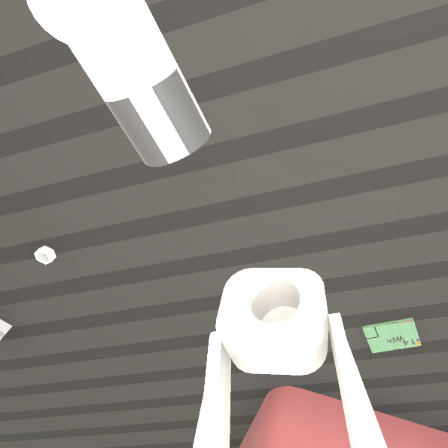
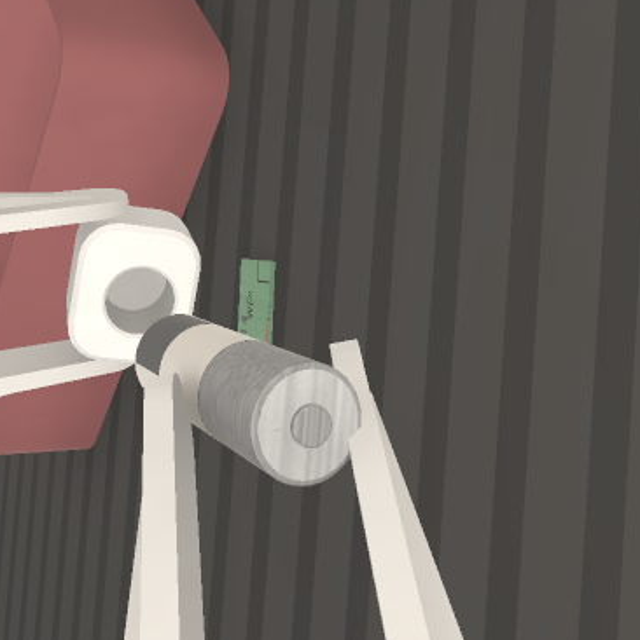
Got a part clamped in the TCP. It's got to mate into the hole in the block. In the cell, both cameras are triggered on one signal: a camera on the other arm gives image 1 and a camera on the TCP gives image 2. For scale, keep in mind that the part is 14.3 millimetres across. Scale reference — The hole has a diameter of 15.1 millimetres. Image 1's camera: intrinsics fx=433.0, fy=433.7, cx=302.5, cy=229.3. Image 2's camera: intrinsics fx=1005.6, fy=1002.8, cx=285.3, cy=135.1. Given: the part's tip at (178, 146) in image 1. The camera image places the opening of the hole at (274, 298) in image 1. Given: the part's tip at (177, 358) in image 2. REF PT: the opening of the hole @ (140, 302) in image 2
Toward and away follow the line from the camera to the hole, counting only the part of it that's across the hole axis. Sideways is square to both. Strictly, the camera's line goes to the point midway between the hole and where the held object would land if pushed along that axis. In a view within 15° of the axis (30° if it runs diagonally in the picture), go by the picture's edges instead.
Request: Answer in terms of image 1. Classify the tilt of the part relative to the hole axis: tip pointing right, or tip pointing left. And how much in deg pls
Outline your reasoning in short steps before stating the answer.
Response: Tip at (178, 146)
10 mm back along its center line: (151, 100)
If it were straight, that would be at (159, 102)
The difference has a component of 7.7 px left
At about 5.67 px/mm, that's 7.7 / 5.67 = 1.4 mm
Its back end leans asin(1.4 / 10) = 8° that way, so its tip points right
Answer: right, 8 degrees

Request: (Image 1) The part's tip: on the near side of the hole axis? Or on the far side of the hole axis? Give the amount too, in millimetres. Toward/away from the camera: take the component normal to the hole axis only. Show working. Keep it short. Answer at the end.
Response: Image 1: tip at (178, 146), hole at (274, 298)
Image 2: tip at (177, 358), hole at (140, 302)
Let g be the gap along the axis, d the offset away from image 1's camera, and s the offset to the right in image 1
s ≈ -8.7 mm
In image 1 it looks 33.9 mm out along the axis: 0.55 g + 0.84 d + 0.05 s = 33.9
In image 2 it looks 3.3 mm across the axis (right is positive): 1.0 d + 0.04 s = 3.3
Solving: g = 56.9 mm, d = 3.6 mm
Answer: far side, 3.6 mm

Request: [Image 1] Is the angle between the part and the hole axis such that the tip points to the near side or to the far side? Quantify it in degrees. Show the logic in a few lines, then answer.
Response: If it were straight, the part would be seen about 56° from end-on
It's seen about 70° from end-on
Its back end leans 70 - 56 = 14° to the far side, so its tip points to the near side
Answer: near side, 14 degrees
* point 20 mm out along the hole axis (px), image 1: (261, 258)
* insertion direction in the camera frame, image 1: [0.12, 0.65, 0.75]
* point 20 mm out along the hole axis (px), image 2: (149, 334)
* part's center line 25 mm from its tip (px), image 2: (232, 385)
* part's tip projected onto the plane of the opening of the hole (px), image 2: (145, 260)
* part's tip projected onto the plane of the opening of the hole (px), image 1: (242, 300)
